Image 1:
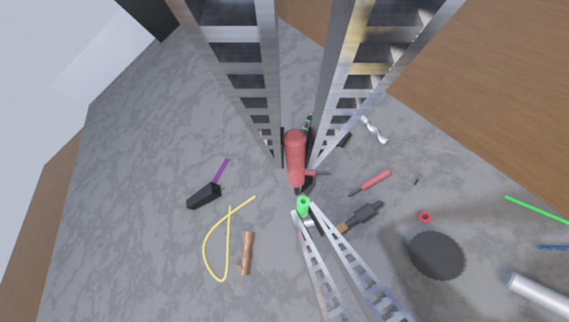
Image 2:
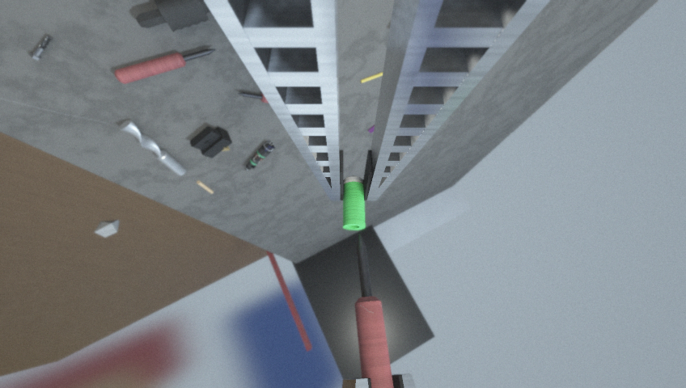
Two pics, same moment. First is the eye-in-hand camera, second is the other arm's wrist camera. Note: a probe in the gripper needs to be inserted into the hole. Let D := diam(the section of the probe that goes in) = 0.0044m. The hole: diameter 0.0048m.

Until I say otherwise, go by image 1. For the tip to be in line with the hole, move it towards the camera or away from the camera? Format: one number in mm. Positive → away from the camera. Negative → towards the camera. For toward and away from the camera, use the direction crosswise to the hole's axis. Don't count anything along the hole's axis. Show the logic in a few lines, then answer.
Image 1: tip at (297, 195), hole at (303, 201)
Image 2: tip at (359, 234), hole at (354, 227)
Let g be the gap along the axis, d the offset away from image 1's camera, and s the offset to the right in image 1
s ≈ -5.2 mm
In image 1 it looks 3.6 mm out along the axis: 0.42 g + 0.91 d + 0.03 s = 3.6
In image 2 it looks 3.3 mm out along the axis: 0.96 g + 0.24 d - 0.16 s = 3.3
Solving: g = 1.7 mm, d = 3.3 mm
Final answer: -3.3

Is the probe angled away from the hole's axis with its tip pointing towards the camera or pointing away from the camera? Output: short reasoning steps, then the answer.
Tip at (297, 195)
50 mm back along its center line: (295, 165)
If it were straight, that would be at (299, 158)
The difference has a component of 6.8 px towards the camera
At about 1.36 px/mm, that's 6.8 / 1.36 = 5.0 mm
Its rear end leans asin(5.0 / 50) = 6° that way, so its tip points away from the camera
Final answer: away

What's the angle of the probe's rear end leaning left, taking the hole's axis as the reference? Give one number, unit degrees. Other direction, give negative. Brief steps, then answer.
Tip at (297, 195)
50 mm back along its center line: (295, 165)
If it were straight, that would be at (299, 158)
The difference has a component of 3.2 px left
At about 1.66 px/mm, that's 3.2 / 1.66 = 1.9 mm
Its rear end leans asin(1.9 / 50) = 2° that way, so its tip points right
Final answer: 2
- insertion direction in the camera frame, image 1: [0.02, 0.58, 0.81]
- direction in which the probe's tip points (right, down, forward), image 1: [0.07, 0.50, 0.86]
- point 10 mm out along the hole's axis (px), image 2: (354, 249)
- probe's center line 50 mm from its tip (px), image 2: (375, 361)
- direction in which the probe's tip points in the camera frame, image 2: [-0.09, -0.88, 0.46]
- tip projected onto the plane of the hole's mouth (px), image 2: (359, 230)
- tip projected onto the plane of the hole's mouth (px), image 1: (297, 196)
